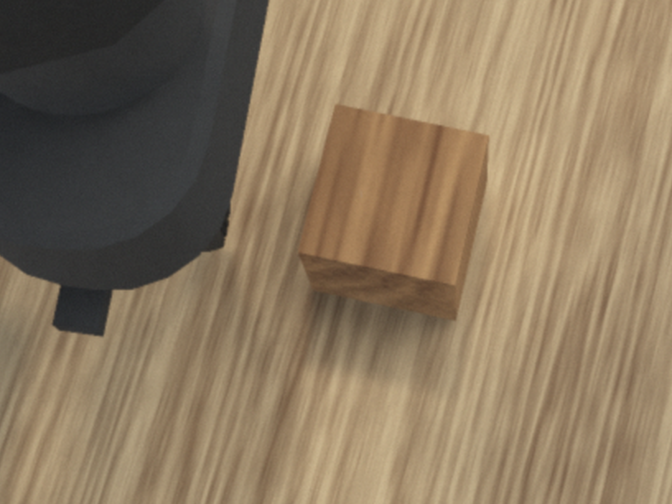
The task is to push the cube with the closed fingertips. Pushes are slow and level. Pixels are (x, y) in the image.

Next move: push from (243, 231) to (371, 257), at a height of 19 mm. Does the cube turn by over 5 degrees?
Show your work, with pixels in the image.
In the image, it goes mostly right.
The center of mass is at (397, 215).
The push's line passes below the center of mass.
Pushing right, below the center of mass, turns it counterclockwise.
Answer: Yes
